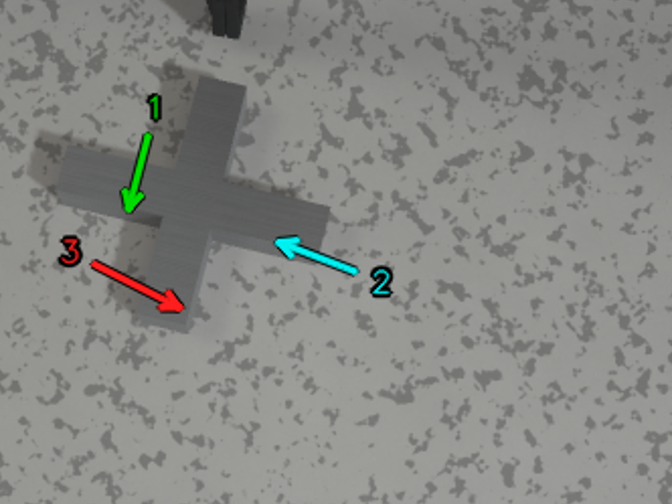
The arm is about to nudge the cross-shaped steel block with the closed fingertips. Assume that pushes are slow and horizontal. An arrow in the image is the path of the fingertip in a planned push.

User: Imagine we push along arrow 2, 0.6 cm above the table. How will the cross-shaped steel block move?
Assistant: It slides along with almost no turn.
